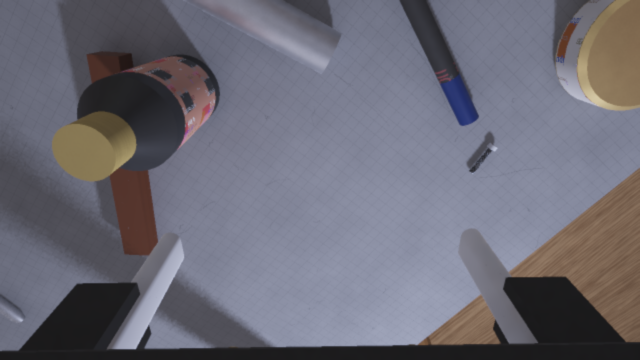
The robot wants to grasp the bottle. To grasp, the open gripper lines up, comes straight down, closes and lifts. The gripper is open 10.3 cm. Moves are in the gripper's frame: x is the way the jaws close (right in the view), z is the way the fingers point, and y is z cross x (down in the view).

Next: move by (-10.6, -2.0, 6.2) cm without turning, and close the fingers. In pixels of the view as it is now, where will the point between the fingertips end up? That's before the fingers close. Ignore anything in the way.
(109, 142)

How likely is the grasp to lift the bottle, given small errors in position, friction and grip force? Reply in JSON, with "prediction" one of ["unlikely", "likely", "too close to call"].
{"prediction": "likely"}

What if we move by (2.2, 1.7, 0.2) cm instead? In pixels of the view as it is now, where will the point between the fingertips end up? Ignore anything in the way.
(376, 275)

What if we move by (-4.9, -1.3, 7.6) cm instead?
(229, 145)
